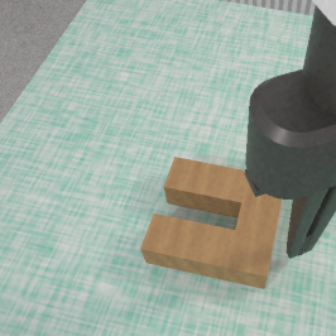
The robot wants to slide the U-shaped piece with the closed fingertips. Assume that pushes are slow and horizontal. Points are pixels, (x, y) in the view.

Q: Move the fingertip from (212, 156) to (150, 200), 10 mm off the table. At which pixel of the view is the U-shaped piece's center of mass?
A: (221, 220)

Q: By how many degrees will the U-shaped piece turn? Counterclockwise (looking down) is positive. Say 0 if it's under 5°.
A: 29
